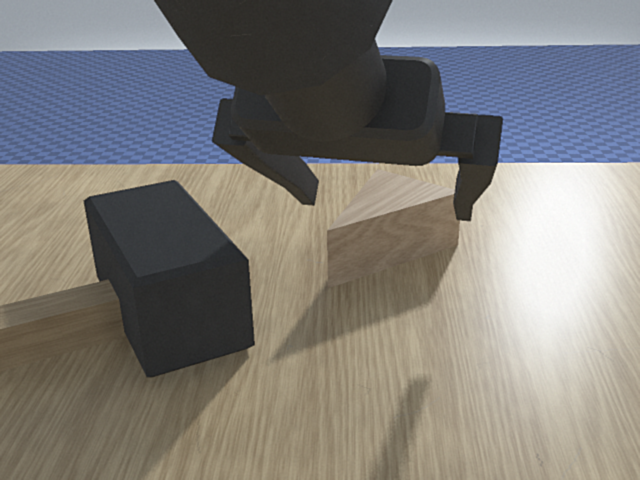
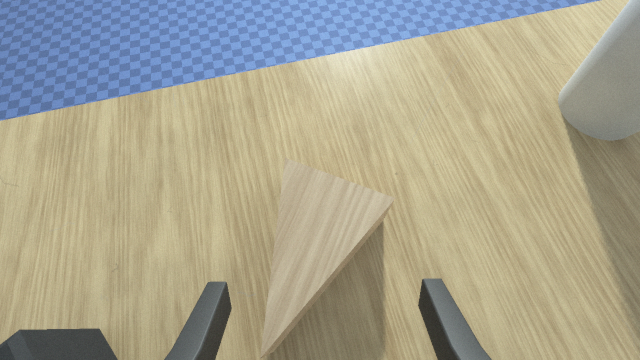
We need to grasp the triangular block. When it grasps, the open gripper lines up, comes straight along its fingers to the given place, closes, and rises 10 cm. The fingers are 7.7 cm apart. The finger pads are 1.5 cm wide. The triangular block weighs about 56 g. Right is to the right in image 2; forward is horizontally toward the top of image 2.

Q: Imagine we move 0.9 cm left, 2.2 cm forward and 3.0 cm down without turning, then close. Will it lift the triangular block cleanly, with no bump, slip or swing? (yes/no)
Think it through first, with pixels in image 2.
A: Open fingertips: (234, 256) and (382, 253)
Their height above the table: 1.6 cm
Way in: clear.
The fingers overlap it by 3.8 cm from their tips.
Width at the pads: 3.9 cm
Once gripped, the pads press on it about 20° from head-on.
Weight: about 56 g
Center of mass: (317, 237)
The pads can hold that.
Answer: yes

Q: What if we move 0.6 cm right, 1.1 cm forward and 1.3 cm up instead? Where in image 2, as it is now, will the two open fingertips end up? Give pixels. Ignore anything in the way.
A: (239, 262) and (441, 259)

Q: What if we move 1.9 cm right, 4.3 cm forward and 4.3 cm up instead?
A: (265, 148) and (493, 144)

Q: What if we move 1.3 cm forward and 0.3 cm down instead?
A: (234, 264) and (414, 262)

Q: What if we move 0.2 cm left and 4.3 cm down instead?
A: (247, 302) and (393, 300)

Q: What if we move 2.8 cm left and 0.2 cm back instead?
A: (159, 300) and (350, 298)

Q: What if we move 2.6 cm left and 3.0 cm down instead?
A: (193, 301) and (349, 298)

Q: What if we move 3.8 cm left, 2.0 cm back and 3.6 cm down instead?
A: (167, 347) and (326, 344)
